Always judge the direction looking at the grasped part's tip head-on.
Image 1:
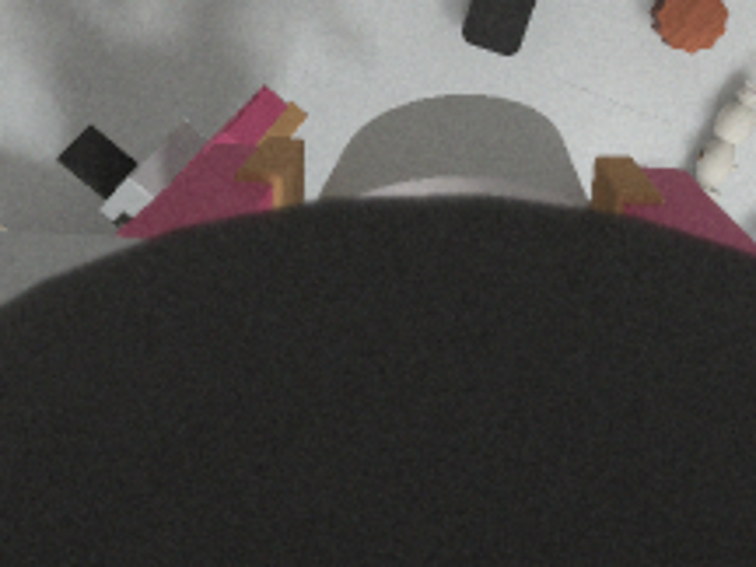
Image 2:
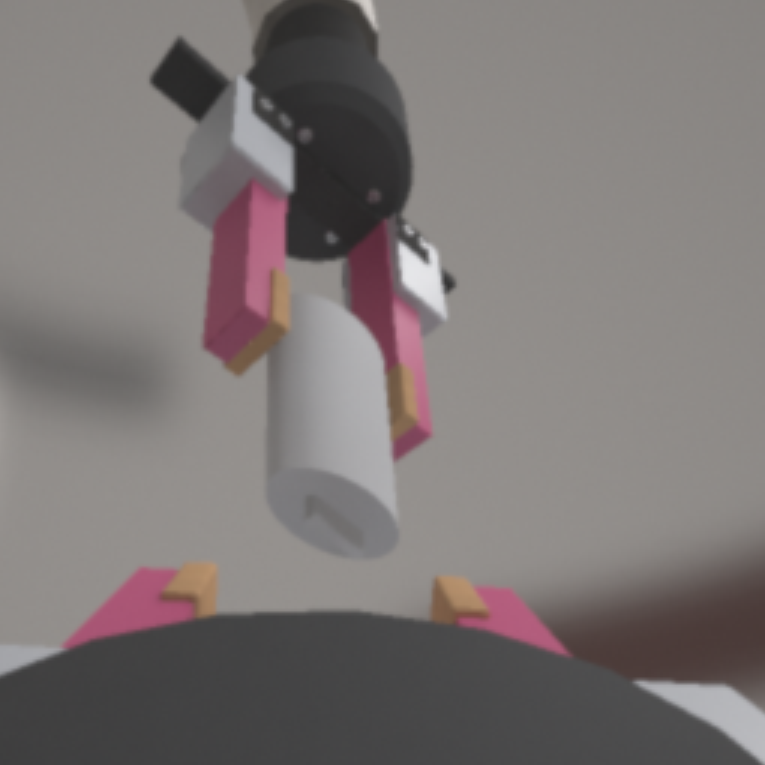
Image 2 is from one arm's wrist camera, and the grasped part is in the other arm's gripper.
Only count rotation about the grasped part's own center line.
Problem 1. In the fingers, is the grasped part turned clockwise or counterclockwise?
clockwise

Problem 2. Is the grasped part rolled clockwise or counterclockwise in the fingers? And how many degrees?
clockwise, 10°

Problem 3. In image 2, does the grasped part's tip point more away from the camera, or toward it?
toward
